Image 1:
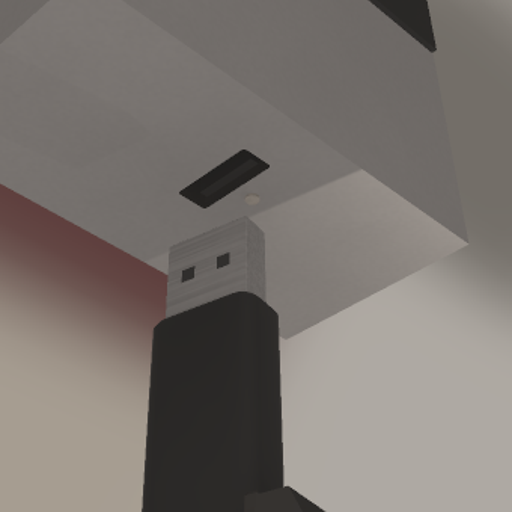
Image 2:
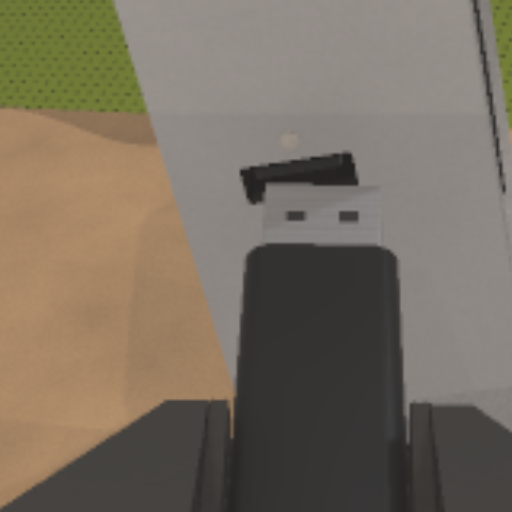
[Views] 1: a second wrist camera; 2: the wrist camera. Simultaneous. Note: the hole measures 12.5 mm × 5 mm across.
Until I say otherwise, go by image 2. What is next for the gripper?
Turn the gripped item 11.7 degrees counterclockwise, as seen from its rear end. Shift the gripped item 2.5 mm left and 2.3 mm away from the camera. Then slide it straight in.
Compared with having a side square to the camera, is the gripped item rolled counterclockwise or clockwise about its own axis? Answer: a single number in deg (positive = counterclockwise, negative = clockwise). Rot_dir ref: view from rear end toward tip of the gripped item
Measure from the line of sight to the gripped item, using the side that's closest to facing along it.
0.0
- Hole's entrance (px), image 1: (223, 179)
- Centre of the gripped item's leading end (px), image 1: (216, 239)
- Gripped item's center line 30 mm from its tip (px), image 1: (213, 463)
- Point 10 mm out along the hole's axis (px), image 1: (223, 242)
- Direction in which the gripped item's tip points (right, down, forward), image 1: [0.00, -0.72, 0.69]
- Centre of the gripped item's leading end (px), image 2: (322, 201)
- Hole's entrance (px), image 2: (299, 178)
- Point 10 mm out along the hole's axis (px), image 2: (297, 234)
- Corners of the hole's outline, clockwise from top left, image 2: (238, 168), (351, 151), (359, 188), (248, 205)
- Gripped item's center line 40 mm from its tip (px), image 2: (318, 480)
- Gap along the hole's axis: 7.1 mm
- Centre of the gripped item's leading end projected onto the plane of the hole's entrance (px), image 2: (323, 162)
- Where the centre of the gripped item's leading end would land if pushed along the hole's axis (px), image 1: (217, 195)
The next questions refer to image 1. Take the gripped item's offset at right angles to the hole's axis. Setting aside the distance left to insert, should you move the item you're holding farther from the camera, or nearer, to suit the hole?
Nearer
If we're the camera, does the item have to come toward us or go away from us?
toward us
